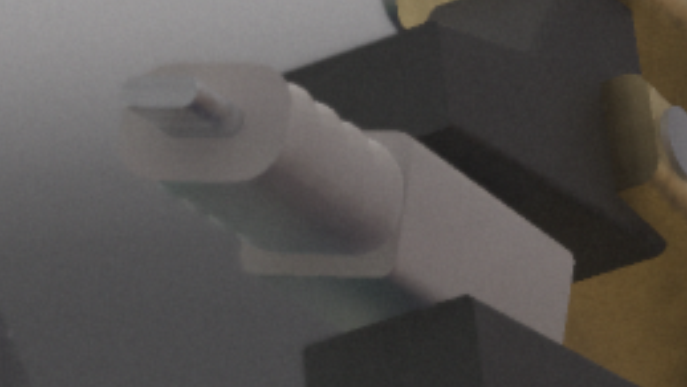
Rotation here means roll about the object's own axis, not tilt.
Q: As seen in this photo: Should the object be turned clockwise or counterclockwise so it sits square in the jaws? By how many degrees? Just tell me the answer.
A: counterclockwise, 17 degrees
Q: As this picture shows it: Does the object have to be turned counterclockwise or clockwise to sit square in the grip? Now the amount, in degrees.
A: counterclockwise, 17 degrees
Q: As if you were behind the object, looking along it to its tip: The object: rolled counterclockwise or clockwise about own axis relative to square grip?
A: counterclockwise
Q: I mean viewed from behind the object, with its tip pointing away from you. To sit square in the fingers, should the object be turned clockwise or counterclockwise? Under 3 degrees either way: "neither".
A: clockwise
